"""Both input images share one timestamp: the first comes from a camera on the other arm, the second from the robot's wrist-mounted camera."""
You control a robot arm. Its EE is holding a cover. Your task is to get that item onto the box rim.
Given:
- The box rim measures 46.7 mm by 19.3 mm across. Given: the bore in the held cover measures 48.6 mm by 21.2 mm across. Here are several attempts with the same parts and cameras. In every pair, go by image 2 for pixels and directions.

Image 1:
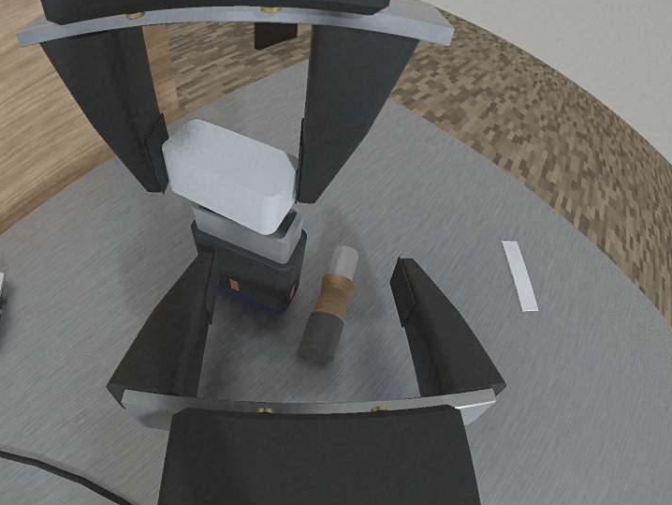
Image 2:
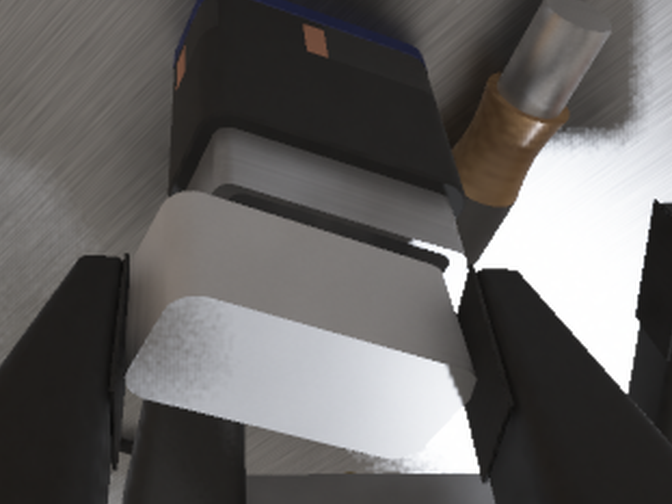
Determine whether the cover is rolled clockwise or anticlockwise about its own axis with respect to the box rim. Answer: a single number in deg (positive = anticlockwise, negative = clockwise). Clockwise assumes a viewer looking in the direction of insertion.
-2.9
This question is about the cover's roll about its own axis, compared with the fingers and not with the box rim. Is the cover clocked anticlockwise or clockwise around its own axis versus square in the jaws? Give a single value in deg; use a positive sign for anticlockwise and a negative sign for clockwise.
-22.4
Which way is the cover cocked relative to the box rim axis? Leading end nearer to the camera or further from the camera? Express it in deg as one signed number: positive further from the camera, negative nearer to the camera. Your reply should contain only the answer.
-1.5
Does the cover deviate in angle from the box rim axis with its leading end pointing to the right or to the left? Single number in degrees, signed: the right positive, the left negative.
-2.4

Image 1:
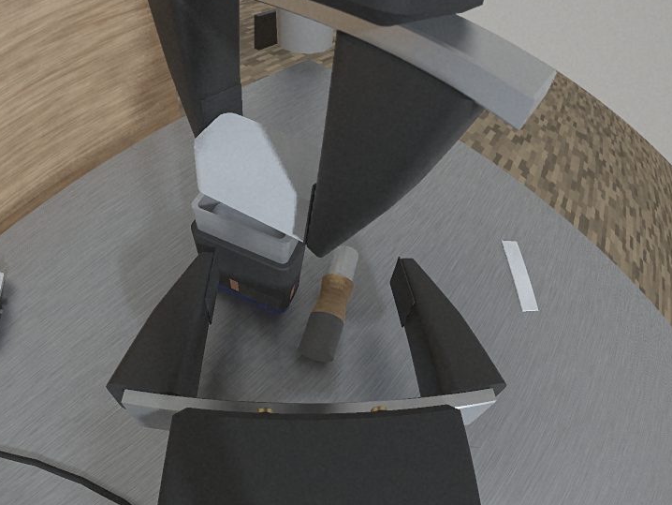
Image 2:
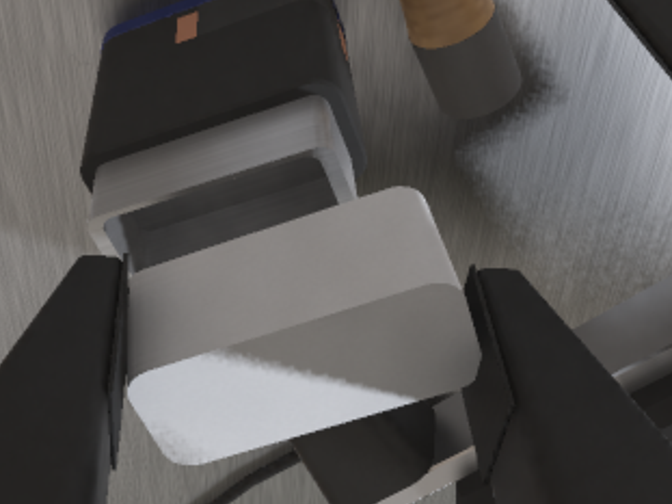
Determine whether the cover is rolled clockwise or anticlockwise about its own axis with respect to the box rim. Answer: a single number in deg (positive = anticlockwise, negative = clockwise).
-2.2
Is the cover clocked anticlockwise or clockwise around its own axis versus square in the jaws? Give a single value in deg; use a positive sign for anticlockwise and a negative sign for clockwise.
21.9
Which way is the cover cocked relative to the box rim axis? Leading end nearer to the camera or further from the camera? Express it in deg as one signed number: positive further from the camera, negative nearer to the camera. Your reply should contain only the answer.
1.1
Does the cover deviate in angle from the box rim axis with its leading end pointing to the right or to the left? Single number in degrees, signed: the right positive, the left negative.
-5.3

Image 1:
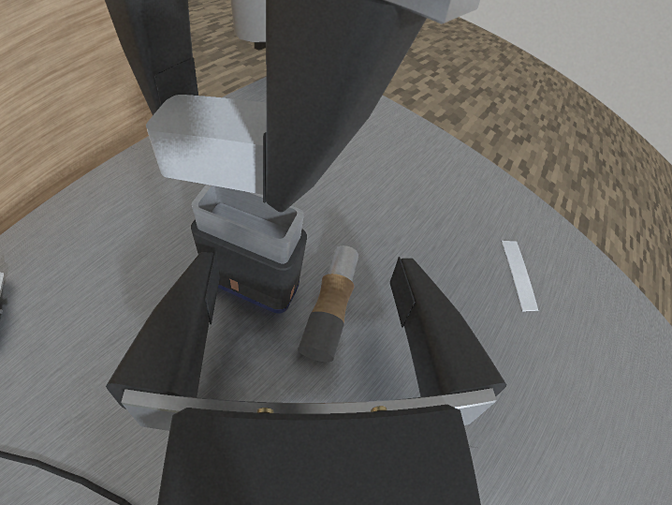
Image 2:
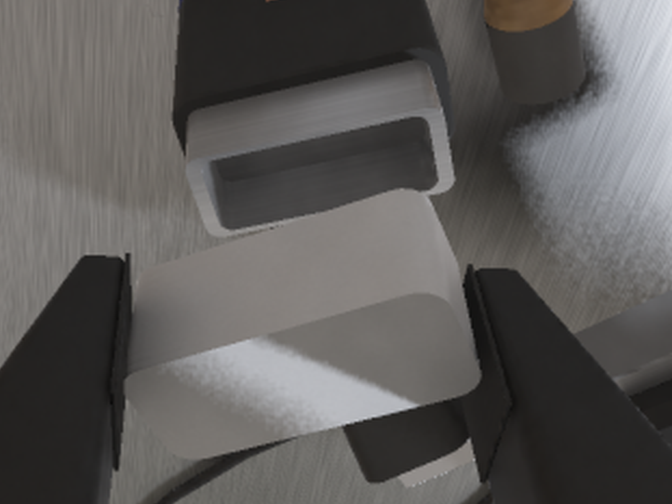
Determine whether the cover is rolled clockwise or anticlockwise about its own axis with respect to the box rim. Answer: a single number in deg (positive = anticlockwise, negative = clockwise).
9.8
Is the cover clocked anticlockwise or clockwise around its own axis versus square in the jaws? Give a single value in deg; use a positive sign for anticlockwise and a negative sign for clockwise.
27.2
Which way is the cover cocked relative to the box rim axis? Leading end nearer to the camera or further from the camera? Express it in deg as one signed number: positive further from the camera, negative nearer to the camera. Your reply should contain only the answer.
-0.7
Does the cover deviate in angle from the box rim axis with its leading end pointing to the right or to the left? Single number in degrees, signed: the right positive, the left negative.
1.9

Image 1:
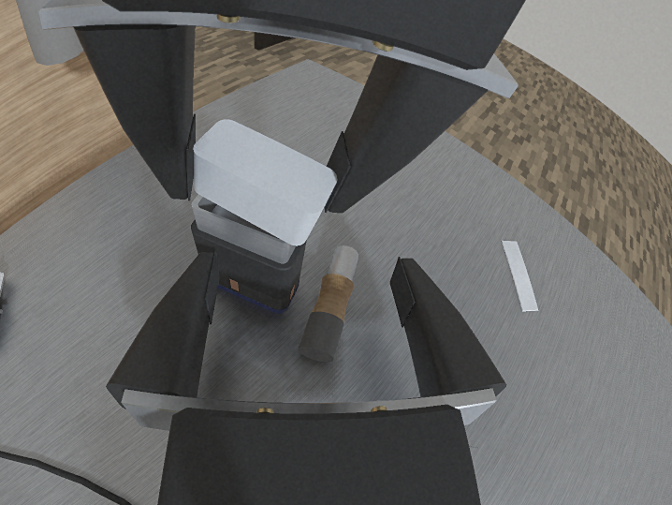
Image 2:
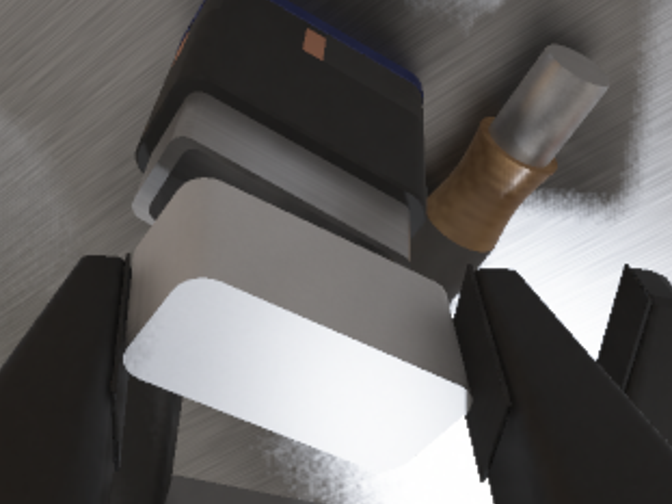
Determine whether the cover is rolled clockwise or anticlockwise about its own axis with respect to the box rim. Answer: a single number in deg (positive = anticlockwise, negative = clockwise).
-2.3
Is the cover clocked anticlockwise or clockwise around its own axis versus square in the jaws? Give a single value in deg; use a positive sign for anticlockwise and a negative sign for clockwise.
-28.5
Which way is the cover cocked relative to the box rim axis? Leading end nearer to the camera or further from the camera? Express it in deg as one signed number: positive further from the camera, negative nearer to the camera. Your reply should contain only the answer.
-4.6
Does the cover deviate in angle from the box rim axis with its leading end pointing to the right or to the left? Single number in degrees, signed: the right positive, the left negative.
-8.7

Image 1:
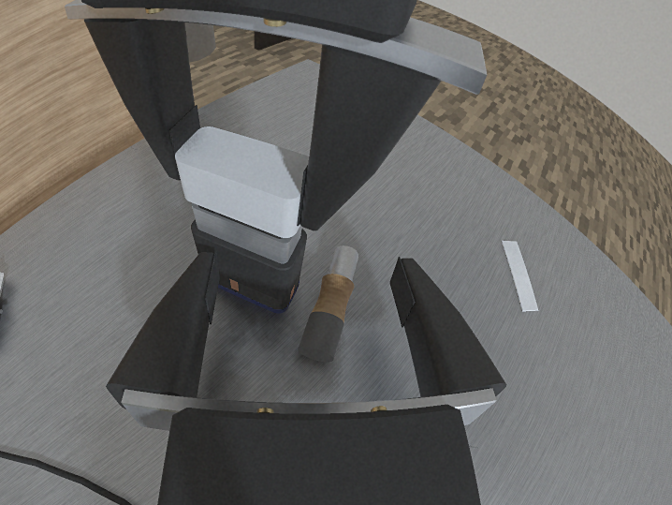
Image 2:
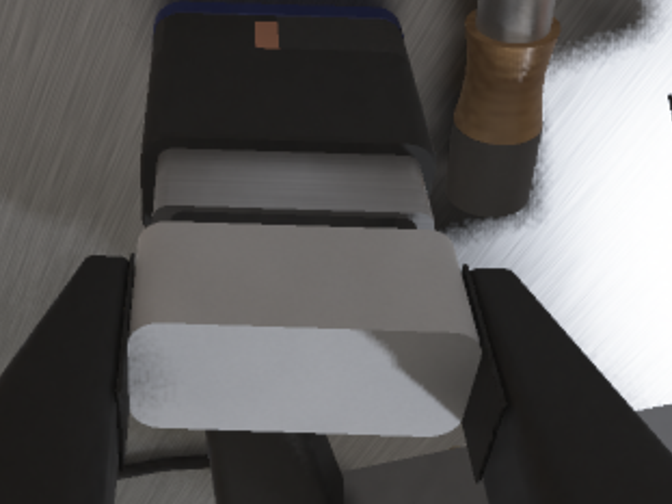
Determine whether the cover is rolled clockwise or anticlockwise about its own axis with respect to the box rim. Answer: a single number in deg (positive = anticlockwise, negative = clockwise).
0.0
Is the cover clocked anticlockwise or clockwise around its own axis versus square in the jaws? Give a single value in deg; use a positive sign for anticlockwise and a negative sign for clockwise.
0.0
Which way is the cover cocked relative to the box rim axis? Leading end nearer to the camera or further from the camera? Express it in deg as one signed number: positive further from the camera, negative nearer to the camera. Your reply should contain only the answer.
0.0
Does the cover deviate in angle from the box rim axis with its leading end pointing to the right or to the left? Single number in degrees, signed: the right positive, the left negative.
0.0
